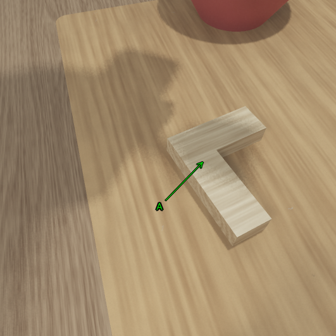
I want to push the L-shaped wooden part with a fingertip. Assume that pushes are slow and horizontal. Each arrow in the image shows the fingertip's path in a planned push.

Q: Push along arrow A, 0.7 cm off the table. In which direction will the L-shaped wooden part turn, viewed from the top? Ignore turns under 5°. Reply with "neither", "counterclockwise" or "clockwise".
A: clockwise
